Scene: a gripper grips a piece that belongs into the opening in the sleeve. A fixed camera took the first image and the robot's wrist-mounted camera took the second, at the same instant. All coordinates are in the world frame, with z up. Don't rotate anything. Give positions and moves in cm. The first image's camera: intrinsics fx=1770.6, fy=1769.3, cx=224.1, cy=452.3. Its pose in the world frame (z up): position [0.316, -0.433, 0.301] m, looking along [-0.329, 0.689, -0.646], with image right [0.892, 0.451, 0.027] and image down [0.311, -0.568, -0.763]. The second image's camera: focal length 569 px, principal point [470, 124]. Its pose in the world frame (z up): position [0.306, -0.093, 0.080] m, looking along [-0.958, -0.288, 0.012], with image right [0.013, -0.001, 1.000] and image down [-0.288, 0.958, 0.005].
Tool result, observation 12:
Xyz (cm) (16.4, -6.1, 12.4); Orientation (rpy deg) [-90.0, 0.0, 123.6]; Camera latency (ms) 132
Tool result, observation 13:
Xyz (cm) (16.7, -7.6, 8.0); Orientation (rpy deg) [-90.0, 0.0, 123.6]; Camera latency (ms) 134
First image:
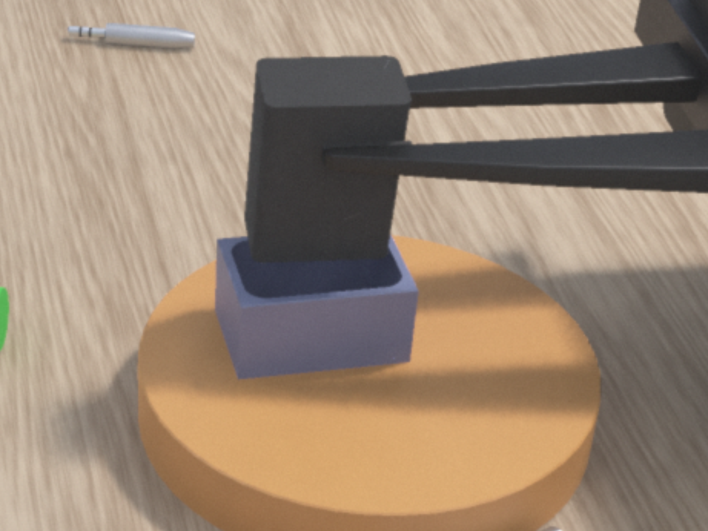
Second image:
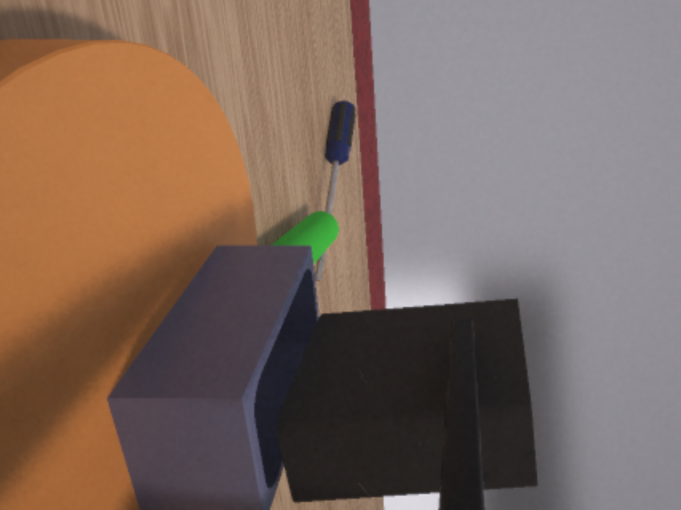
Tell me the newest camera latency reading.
134 ms

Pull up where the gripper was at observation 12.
(16.4, -6.1, 12.4)

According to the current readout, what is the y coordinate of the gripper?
-7.6
